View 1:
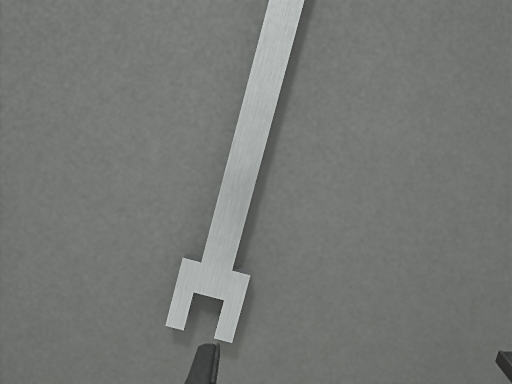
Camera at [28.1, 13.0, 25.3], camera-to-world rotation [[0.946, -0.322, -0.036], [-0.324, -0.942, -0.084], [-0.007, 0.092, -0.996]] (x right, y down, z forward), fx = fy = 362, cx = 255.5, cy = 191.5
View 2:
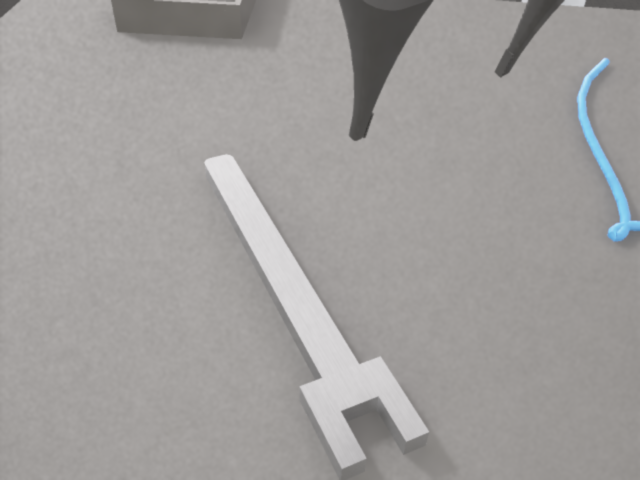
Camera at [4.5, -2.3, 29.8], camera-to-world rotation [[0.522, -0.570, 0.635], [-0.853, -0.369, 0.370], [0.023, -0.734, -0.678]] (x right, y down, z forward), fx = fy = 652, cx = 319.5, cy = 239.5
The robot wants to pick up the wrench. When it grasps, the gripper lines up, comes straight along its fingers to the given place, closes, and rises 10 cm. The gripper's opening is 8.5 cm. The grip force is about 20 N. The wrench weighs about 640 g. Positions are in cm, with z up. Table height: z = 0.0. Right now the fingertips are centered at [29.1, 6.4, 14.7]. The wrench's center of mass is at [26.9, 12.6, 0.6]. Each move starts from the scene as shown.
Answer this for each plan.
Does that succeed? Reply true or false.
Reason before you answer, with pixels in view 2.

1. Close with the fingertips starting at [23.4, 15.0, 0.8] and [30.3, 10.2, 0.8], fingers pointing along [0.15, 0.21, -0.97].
Open fingertips: [223, 310] and [355, 271]
Their height above the table: 0.8 cm
Way in: clear.
The fingers overlap it by 0.5 cm from their tips.
Width at the pads: 2.1 cm
Once gripped, the pads press on it head-on.
Weight: about 640 g
Center of mass: [291, 292]
The pads can hold that.
Answer: true

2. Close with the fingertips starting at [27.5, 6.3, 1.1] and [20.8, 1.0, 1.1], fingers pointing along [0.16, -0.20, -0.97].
Open fingertips: [390, 324] and [425, 461]
Their height above the table: 1.1 cm
Way in: clear.
The fingers overlap it by 0.3 cm from their tips.
They meet a corner or a slope.
That's too steep for friction to hold.
Answer: false
